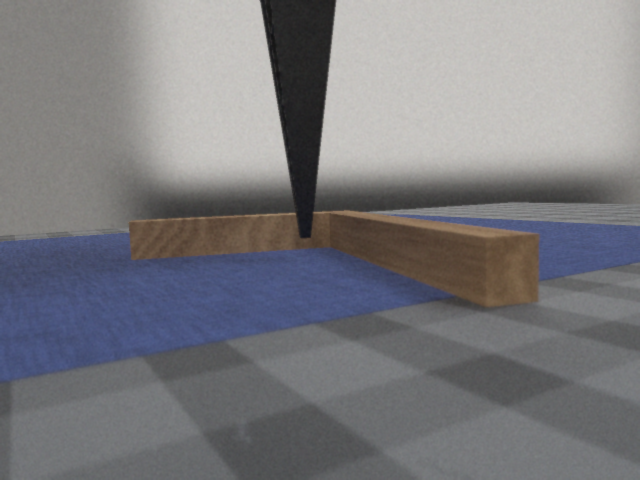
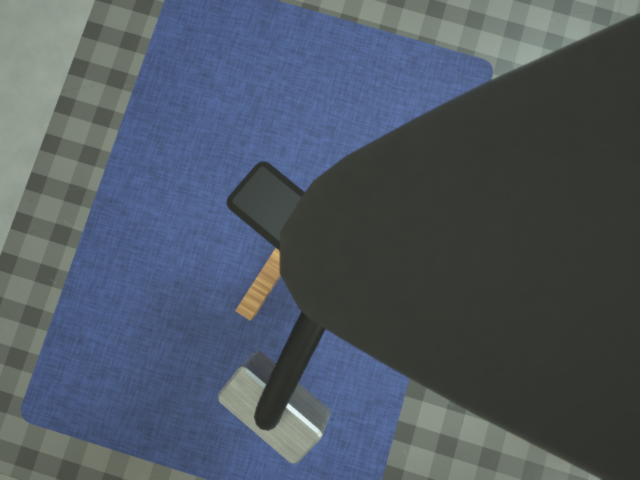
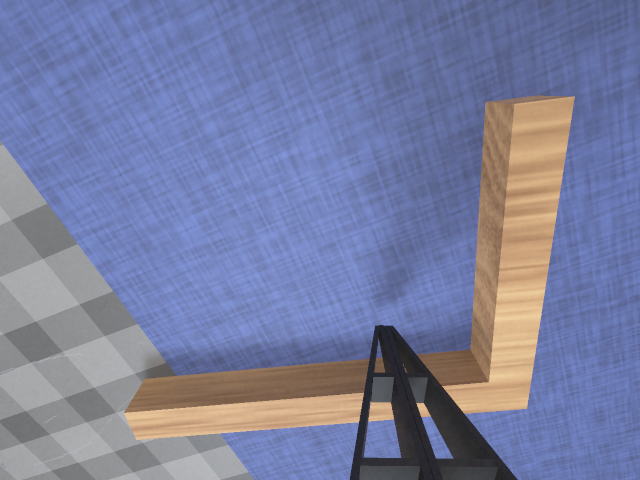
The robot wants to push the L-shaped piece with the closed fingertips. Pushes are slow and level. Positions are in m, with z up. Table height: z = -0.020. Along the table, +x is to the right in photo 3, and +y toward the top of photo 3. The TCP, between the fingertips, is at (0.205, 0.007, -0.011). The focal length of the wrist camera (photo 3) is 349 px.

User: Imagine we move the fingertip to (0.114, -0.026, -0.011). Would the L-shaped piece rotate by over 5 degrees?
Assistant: No.
